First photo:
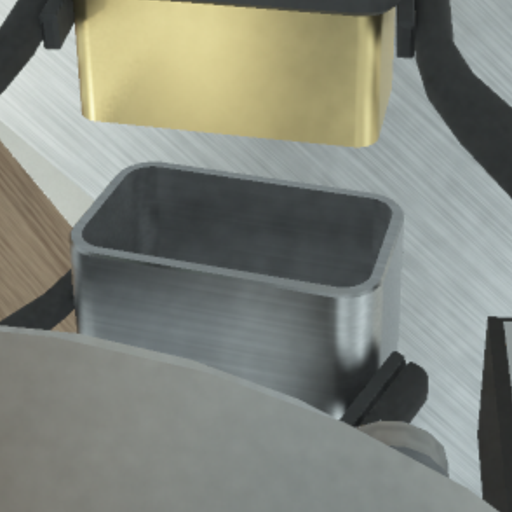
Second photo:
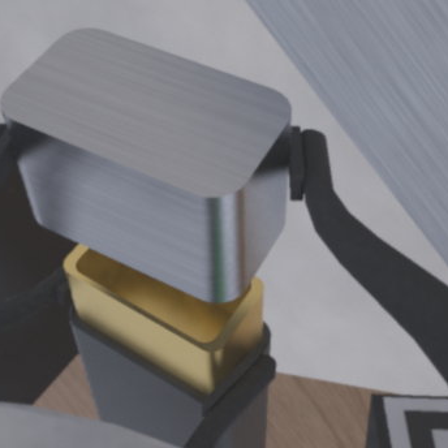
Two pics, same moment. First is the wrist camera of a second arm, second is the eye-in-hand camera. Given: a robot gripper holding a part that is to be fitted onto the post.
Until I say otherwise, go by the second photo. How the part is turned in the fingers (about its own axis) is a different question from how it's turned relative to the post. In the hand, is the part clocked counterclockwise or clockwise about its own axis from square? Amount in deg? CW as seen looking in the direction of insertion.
26° clockwise

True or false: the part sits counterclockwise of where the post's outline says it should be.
True.

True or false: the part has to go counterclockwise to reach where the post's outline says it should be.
False.

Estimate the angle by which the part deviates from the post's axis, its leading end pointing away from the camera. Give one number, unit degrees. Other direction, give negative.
0
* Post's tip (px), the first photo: [241, 98]
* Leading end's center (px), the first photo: [239, 221]
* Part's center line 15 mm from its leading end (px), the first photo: [241, 319]
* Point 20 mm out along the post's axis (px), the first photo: [243, 240]
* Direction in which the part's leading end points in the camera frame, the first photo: [0.01, -0.93, -0.36]
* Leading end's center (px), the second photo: [158, 213]
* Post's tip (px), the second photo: [162, 274]
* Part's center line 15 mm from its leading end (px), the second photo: [150, 152]
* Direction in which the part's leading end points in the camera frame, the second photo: [0.03, 0.67, 0.74]
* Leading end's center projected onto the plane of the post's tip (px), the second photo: [165, 274]
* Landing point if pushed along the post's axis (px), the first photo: [237, 96]
